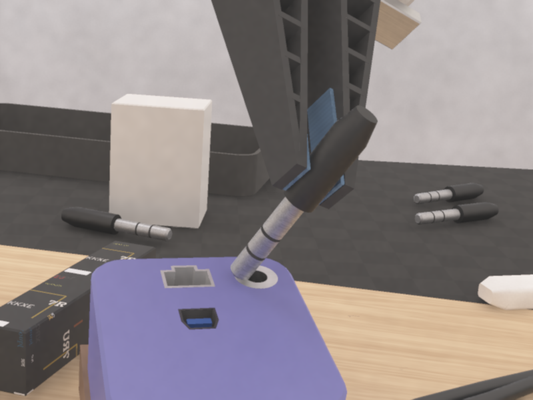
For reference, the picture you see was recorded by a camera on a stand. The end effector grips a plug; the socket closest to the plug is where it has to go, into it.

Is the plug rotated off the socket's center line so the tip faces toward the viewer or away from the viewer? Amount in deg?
Away, 4°

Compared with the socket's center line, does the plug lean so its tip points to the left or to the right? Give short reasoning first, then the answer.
Tip at [238, 273]
50 mm back along its center line: [343, 144]
If it were straight, that would be at [259, 108]
The difference has a component of 87.4 px to the right
At about 3.9 px/mm, that's 87.4 / 3.9 = 22.4 mm
Its rear end leans asin(22.4 / 50) = 27° that way, so its tip points to the left
So: Left

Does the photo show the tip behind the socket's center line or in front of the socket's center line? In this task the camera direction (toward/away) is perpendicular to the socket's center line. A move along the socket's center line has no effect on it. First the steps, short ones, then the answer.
Tip at [238, 273], socket at [256, 276]
Gap along the axis ≈ 1.1 mm
Pushed straight in, it lands at [237, 277]
Its miss has a component of 3.3 px toward the viewer
Scale that way ≈ 1.87 px/mm
Offset = 3.3 / 1.87 = 1.8 mm
So: In front

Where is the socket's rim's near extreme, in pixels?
[255, 282]

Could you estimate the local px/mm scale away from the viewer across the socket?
1.9

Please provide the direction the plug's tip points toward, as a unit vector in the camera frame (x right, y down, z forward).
[-0.55, 0.70, 0.45]
